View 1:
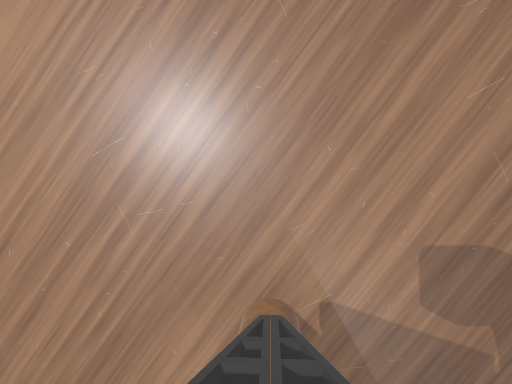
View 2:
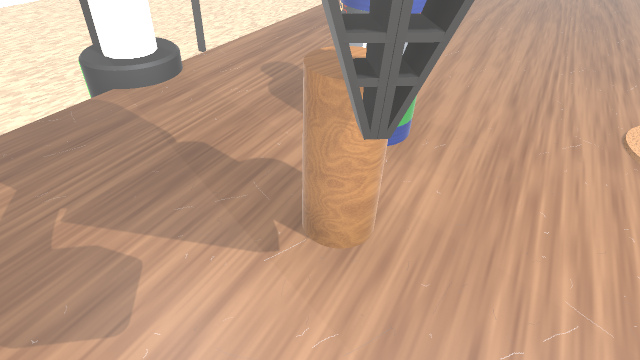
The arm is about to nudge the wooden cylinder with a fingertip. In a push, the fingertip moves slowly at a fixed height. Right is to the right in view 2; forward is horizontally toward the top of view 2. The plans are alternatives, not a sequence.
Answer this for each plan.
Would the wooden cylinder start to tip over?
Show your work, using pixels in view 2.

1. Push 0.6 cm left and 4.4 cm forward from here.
Center of mass: (343, 153)
Path: (372, 130) to (348, 80)
The push is 8.4 cm up, and the edge of the base is 2.0 cm past the center of mass.
Tipping takes table friction over about 0.2, and most tables have more.
Answer: Yes.

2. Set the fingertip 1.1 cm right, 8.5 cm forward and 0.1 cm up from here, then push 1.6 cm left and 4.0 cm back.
Center of mass: (343, 153)
Path: (376, 48) to (350, 77)
The push is 8.5 cm up, and the edge of the base is 2.0 cm past the center of mass.
Tipping takes table friction over about 0.2, and most tables have more.
Answer: Yes.
